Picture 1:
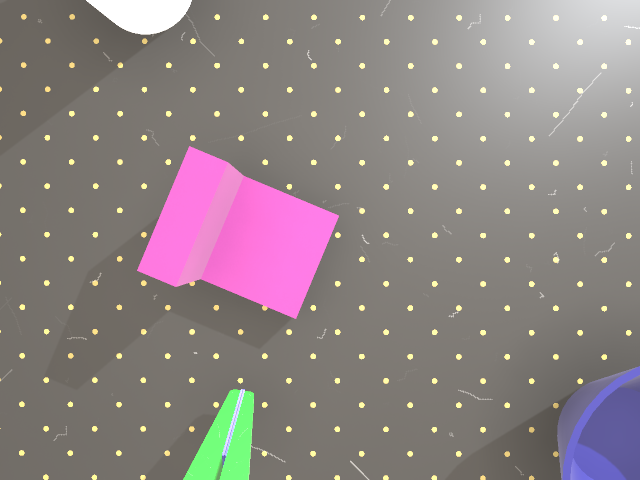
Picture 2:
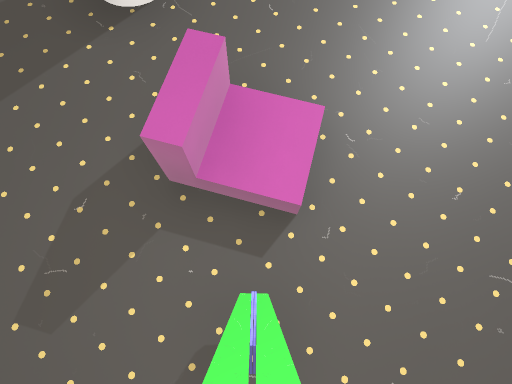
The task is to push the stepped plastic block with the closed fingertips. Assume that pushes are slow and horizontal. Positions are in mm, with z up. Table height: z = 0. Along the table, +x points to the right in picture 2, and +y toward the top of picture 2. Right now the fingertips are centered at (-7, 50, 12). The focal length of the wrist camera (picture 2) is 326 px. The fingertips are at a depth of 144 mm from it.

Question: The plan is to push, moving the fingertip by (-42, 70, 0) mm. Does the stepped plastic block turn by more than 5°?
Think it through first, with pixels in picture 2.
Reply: The push goes from (253, 303) to (172, 159).
In picture 2, it goes mostly up.
The center of mass is at (229, 131). Projected to the push's height, it's at (230, 135).
The push's line passes left of the center of mass.
Pushing up, left of the center of mass, turns it clockwise.
Answer: Yes.

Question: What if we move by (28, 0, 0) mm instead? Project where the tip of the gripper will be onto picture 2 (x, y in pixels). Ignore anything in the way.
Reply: (316, 303)
